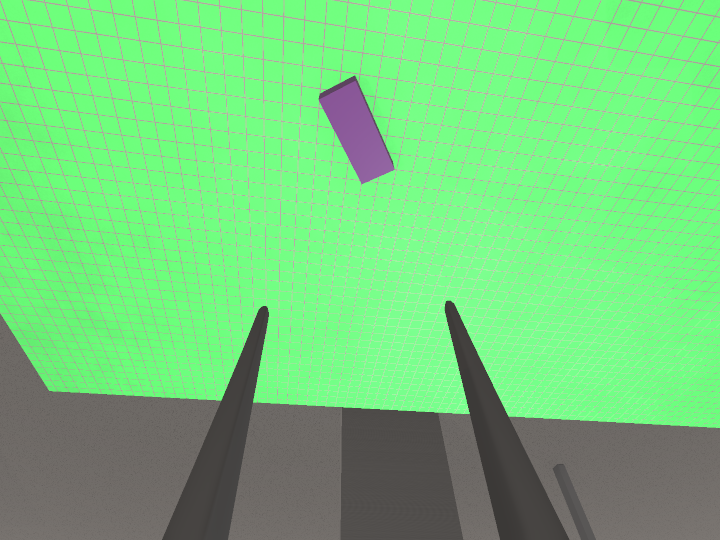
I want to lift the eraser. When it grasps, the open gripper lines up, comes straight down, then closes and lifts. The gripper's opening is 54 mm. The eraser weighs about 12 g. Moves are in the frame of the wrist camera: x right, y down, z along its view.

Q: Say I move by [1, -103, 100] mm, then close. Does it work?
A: Yes

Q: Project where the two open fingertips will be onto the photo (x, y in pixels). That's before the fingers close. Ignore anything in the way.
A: [312, 109] and [408, 107]

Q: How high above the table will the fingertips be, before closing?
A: 3 mm

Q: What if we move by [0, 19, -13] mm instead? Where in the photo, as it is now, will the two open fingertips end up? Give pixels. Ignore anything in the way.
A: [256, 386] and [455, 380]

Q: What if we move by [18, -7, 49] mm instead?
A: [337, 283] and [461, 279]
